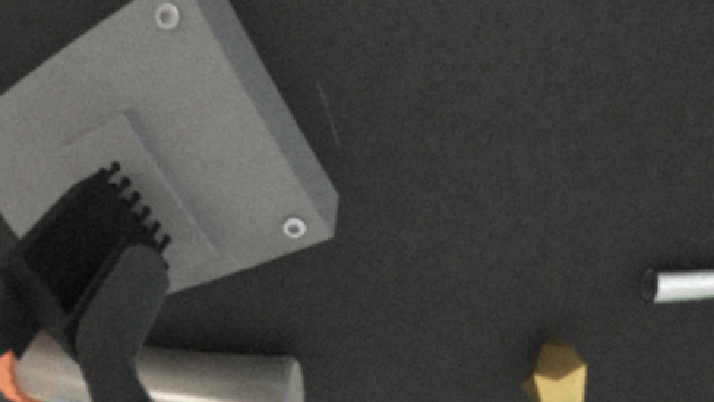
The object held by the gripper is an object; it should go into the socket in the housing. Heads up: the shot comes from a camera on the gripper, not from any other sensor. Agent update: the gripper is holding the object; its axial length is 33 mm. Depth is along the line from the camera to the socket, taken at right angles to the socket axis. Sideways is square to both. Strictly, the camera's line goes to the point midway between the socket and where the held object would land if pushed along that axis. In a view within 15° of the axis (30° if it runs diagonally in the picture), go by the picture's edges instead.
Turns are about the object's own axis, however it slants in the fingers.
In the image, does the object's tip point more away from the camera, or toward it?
away
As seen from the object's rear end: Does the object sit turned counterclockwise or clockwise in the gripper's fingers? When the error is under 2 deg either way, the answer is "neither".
counterclockwise
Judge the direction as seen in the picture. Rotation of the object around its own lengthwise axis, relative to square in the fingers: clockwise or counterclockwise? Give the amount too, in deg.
24 deg counterclockwise
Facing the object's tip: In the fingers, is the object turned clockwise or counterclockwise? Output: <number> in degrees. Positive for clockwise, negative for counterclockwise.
24
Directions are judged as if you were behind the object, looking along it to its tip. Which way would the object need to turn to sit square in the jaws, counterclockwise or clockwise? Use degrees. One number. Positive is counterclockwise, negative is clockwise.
-24
